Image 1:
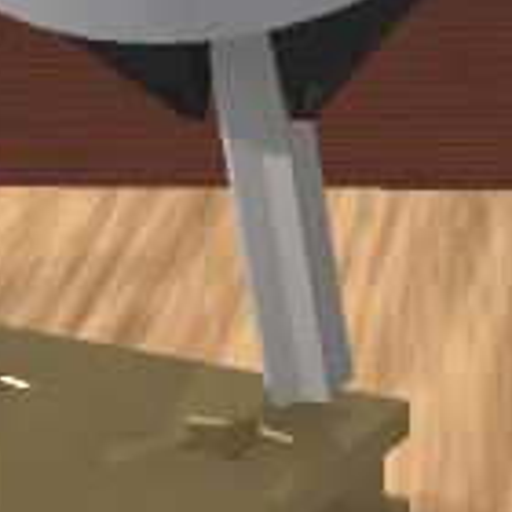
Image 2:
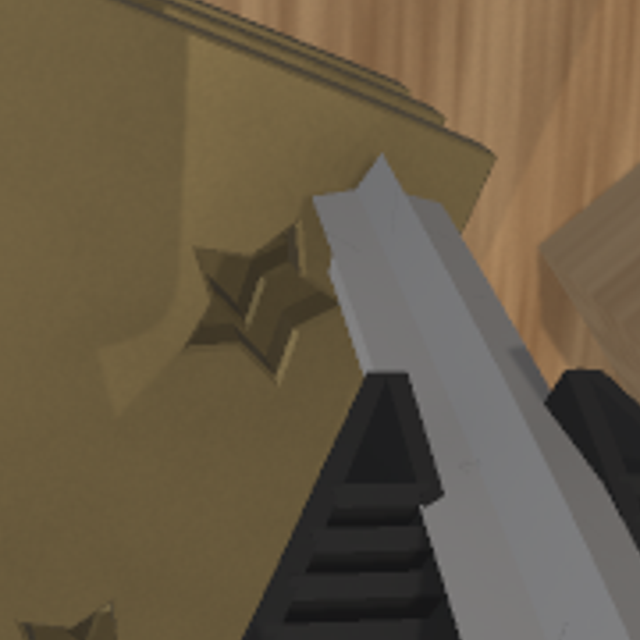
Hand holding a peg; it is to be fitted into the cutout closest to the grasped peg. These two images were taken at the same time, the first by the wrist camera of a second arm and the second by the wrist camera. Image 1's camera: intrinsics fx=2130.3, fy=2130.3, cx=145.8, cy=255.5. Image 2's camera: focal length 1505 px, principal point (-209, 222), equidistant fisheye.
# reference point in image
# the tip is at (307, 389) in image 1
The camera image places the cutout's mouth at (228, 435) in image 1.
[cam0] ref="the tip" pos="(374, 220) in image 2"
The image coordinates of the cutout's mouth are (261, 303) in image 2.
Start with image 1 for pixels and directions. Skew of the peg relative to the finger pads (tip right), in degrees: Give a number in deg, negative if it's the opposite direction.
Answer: +7

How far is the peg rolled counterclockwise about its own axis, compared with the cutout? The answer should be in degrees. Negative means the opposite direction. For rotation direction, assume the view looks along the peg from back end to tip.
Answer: +20

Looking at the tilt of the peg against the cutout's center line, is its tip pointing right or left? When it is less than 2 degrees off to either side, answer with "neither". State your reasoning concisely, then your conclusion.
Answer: Tip at (307, 389)
50 mm back along its center line: (255, 74)
If it were straight, that would be at (300, 69)
The difference has a component of 45.7 px left
At about 6.92 px/mm, that's 45.7 / 6.92 = 6.6 mm
Its back end leans asin(6.6 / 50) = 8° that way, so its tip points right
Answer: Right

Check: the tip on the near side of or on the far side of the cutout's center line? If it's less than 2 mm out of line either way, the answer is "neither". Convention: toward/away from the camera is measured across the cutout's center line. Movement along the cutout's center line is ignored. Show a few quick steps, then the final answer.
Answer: Image 1: tip at (307, 389), cutout at (228, 435)
Image 2: tip at (374, 220), cutout at (261, 303)
Let g be the gap along the axis, d the offset away from image 1's camera, and s the offset to the right in image 1
s ≈ 12.2 mm
In image 1 it looks 6.5 mm out along the axis: 0.92 g + 0.4 d - 0.01 s = 6.5
In image 2 it looks -1.1 mm out along the axis: 0.42 g - 0.83 d + 0.37 s = -1.1
Solving: g = 3.5 mm, d = 8.5 mm
Answer: Far side

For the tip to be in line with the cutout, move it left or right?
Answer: Left

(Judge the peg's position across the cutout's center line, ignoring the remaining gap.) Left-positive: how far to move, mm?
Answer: 12.2 mm
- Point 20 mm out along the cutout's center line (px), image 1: (223, 309)
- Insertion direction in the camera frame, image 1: [0.04, 0.95, 0.32]
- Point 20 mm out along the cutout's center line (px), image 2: (305, 379)
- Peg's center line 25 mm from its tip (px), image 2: (417, 313)
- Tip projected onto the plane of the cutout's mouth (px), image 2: (365, 210)
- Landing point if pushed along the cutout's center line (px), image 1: (308, 410)
